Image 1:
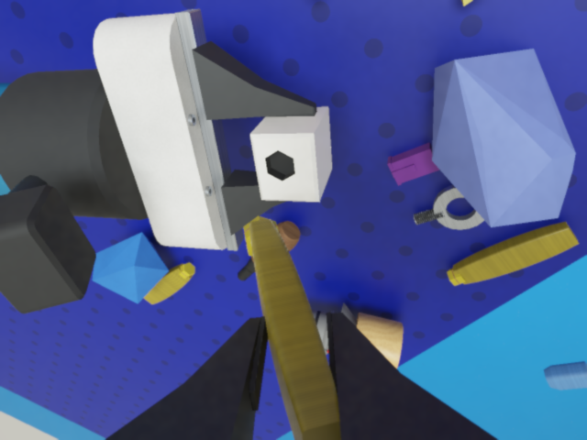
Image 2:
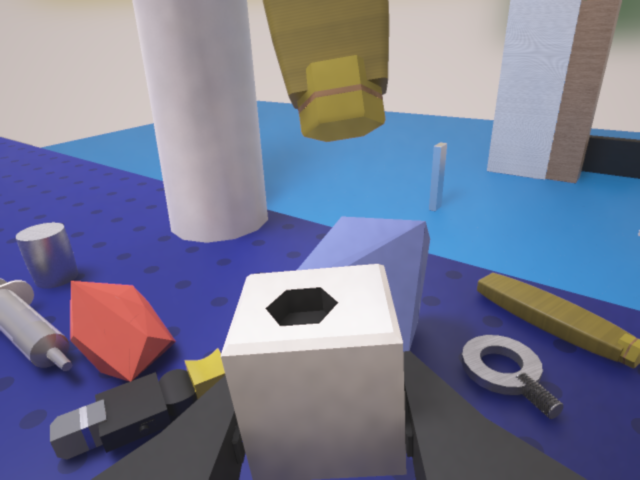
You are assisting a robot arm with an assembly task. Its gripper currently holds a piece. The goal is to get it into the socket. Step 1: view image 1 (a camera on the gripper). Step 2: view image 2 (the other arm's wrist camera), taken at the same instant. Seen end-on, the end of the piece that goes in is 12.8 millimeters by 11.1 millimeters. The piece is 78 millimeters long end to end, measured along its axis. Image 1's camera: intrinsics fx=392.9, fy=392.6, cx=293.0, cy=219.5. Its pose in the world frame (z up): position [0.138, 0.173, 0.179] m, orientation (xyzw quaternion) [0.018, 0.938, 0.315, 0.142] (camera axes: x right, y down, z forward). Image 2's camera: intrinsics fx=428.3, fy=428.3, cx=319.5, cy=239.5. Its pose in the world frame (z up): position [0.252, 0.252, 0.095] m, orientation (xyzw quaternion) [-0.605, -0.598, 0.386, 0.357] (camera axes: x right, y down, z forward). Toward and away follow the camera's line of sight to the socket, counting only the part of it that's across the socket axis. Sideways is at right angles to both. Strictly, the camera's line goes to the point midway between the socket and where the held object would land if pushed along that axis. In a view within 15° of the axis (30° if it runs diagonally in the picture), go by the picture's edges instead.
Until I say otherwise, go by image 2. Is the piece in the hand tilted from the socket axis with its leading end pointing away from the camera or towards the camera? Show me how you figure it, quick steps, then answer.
If it were straight, the piece would be seen about 79° from end-on
It's seen about 106° from end-on
Its back end leans 106 - 79 = 27° away from the camera, so its leading end points towards the camera
Answer: towards

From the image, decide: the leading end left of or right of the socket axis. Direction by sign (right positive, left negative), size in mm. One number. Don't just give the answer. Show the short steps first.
Leading end at (343, 130), socket at (301, 305)
Gap along the axis ≈ 30.5 mm
Pushed straight in, it lands at (357, 300)
Its miss has a component of 55.7 px right
Scale that way ≈ 5.52 px/mm
Offset = 55.7 / 5.52 = 10.1 mm
Answer: 10.1
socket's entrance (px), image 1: (280, 166)
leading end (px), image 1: (260, 231)
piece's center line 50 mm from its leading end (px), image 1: (290, 335)
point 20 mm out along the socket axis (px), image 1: (264, 190)
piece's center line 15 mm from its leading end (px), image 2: (330, 33)
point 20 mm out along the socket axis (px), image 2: (286, 202)
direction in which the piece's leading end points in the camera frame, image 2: [0.13, 0.99, -0.03]
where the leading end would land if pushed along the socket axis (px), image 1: (283, 188)

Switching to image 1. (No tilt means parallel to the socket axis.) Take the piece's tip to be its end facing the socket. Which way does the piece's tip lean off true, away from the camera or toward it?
Away

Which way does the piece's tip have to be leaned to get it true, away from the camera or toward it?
Toward
